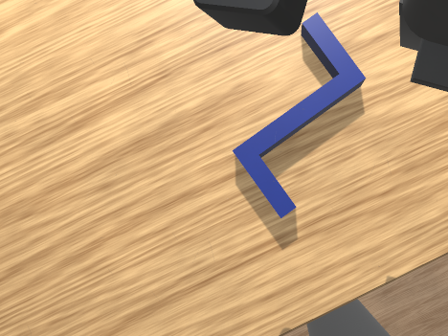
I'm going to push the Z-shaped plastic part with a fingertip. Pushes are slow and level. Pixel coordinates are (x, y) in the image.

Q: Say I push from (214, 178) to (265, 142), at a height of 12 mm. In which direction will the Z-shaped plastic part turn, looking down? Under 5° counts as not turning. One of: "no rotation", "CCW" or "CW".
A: no rotation
